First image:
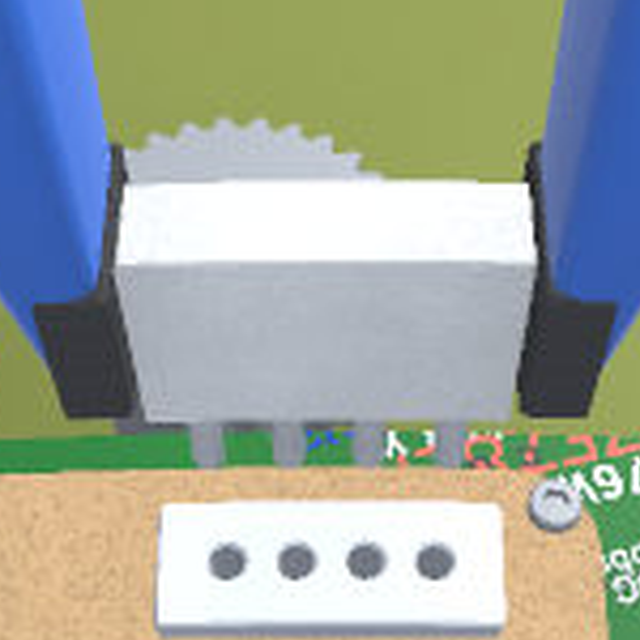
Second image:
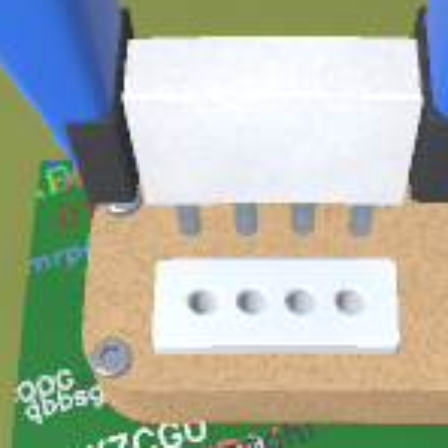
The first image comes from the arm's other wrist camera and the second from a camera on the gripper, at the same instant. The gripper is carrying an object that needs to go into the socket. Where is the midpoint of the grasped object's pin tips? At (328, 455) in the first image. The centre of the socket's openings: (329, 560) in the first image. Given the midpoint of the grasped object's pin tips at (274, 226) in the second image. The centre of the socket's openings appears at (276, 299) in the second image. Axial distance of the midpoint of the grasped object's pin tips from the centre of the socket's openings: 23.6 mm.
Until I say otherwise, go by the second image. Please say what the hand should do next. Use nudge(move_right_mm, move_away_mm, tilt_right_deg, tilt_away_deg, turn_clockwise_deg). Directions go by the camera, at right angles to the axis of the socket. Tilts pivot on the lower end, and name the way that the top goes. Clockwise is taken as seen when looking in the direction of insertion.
nudge(0.1, 0.1, 0, 1, 0)
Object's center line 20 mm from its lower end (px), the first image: (326, 341)
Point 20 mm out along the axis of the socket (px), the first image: (328, 474)
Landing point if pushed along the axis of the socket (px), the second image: (276, 300)
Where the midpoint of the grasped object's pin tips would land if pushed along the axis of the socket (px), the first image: (330, 560)
